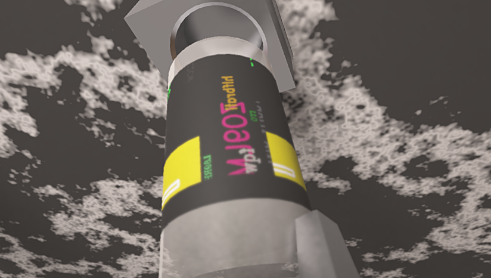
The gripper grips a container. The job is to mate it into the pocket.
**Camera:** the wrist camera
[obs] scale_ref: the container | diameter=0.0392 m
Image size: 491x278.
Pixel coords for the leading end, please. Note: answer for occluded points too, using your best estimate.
(221, 79)

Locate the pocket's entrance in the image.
(218, 53)

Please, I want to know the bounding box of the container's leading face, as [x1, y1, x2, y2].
[174, 38, 267, 111]

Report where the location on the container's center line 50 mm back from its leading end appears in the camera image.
(234, 196)

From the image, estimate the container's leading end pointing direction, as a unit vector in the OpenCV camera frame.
[-0.12, -0.79, 0.61]

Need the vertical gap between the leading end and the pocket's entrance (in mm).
36.4 mm

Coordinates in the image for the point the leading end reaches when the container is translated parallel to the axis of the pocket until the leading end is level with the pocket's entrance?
(228, 38)

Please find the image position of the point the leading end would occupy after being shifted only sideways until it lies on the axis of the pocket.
(209, 95)

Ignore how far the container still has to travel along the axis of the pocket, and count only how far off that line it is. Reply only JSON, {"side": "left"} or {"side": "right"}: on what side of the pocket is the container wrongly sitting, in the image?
{"side": "right"}

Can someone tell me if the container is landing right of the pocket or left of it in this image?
It's landing right of it.

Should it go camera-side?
No.

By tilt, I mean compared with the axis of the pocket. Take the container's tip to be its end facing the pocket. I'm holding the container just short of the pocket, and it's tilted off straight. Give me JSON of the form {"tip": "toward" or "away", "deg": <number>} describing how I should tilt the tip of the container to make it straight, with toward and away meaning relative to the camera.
{"tip": "away", "deg": 7.1}

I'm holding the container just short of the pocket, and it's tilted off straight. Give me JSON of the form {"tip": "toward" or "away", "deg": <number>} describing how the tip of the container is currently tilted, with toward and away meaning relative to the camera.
{"tip": "toward", "deg": 7.1}
